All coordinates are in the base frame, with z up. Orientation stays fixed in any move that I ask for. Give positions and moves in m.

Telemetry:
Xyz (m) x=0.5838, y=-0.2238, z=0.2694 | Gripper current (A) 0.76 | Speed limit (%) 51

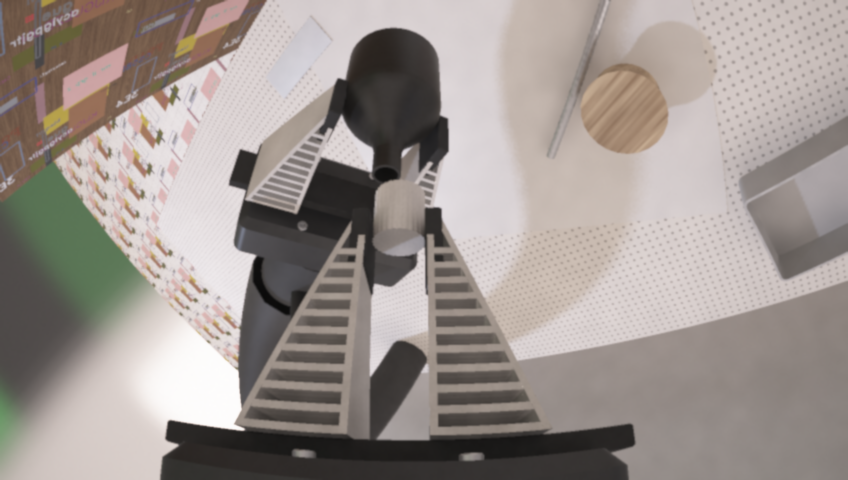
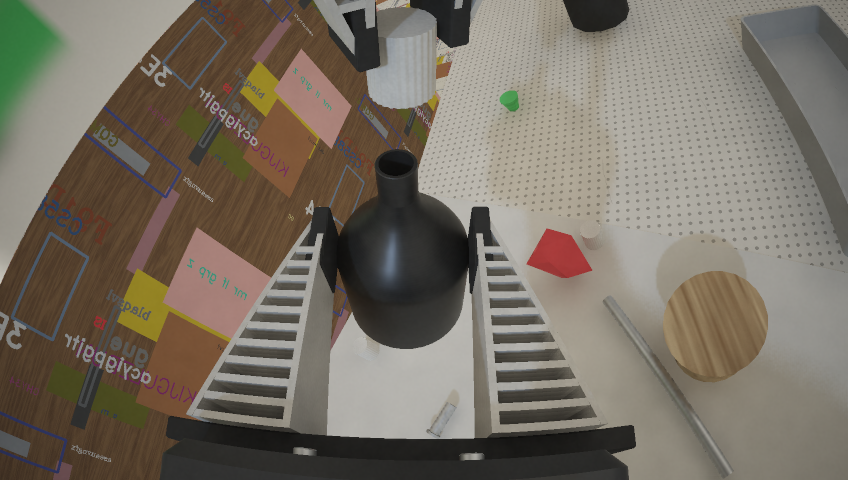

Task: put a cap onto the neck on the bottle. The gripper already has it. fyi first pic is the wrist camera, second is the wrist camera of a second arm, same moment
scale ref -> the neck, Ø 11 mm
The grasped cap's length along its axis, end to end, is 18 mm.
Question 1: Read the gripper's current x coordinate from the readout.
0.5838 m
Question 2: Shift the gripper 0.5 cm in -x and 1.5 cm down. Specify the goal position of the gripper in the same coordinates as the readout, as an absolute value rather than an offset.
x=0.5788, y=-0.2238, z=0.2544
